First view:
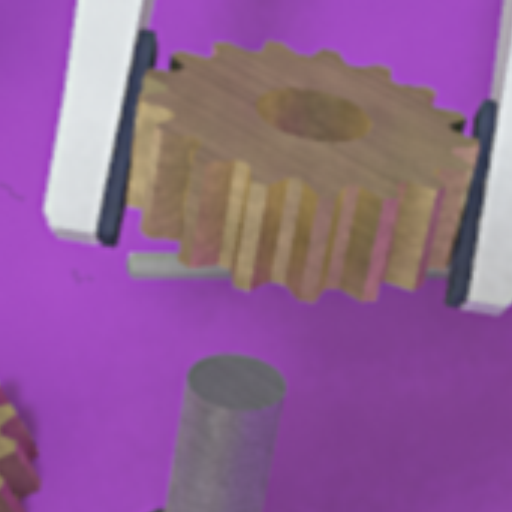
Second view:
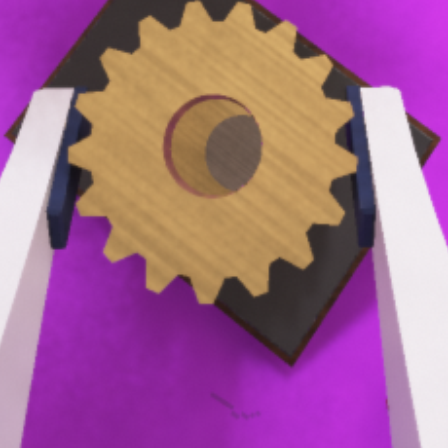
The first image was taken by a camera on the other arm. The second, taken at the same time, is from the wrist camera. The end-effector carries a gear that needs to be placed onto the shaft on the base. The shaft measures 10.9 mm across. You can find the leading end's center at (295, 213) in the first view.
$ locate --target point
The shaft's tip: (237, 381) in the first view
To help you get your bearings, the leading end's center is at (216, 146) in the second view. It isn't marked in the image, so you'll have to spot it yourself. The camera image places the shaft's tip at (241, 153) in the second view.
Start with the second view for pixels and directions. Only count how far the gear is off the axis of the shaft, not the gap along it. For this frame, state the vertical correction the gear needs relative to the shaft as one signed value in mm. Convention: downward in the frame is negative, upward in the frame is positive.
-1.0 mm

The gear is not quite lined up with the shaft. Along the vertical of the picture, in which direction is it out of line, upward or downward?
Upward

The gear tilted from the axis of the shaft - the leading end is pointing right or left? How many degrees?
Right, 0.1°
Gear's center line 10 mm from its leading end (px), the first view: (311, 128)
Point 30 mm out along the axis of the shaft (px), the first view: (279, 143)
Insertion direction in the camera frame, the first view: [-0.26, 0.85, 0.46]
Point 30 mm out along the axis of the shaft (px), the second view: (237, 155)
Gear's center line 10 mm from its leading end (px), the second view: (213, 145)
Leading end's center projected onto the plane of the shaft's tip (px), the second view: (222, 146)
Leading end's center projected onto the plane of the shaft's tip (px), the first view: (261, 390)

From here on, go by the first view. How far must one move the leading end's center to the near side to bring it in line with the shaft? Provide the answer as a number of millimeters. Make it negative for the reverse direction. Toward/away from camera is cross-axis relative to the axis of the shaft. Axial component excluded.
-1.0
